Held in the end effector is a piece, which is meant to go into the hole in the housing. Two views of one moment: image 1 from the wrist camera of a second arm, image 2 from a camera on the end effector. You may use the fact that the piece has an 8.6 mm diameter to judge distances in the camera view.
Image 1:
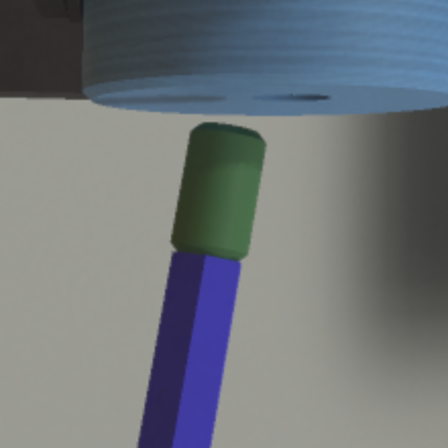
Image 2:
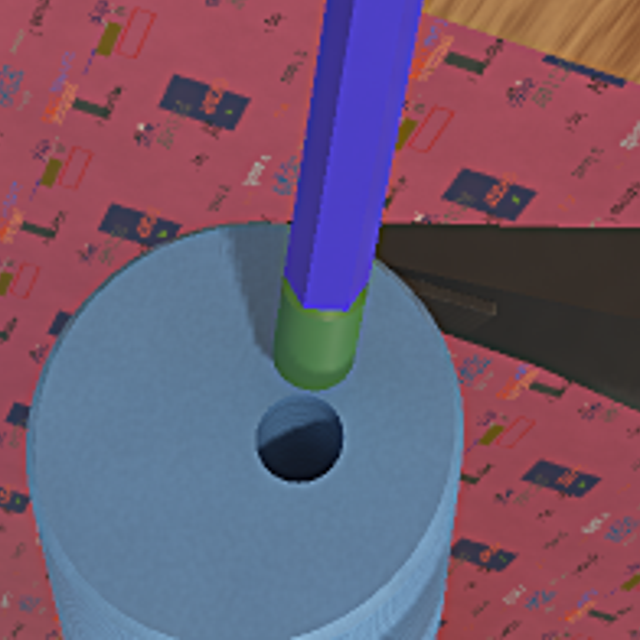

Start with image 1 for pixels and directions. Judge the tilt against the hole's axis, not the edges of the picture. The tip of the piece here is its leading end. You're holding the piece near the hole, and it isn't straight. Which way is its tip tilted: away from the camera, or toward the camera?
away
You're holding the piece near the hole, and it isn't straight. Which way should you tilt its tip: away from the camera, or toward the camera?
toward
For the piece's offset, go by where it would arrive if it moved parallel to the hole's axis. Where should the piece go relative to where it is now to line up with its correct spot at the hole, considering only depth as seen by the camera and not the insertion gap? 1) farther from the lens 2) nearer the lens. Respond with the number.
1
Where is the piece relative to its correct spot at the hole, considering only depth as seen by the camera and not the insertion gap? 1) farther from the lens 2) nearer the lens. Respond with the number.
2
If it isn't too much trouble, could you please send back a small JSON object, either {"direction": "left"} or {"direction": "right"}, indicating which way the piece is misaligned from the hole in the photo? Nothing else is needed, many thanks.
{"direction": "left"}
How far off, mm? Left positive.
6.8 mm
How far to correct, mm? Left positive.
-6.8 mm
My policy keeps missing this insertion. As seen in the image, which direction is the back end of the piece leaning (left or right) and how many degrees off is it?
Left, 9 degrees
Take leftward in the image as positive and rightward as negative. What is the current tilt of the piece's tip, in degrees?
-9°
